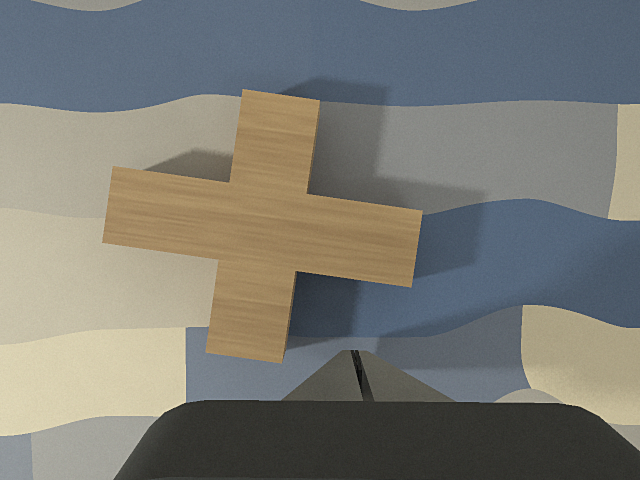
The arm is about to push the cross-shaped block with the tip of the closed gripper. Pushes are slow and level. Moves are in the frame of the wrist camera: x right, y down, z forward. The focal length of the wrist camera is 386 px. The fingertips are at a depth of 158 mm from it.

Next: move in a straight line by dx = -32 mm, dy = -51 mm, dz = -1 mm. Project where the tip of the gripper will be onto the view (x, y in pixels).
(275, 239)

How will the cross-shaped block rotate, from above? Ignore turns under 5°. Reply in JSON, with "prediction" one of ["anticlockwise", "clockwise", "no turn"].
{"prediction": "no turn"}
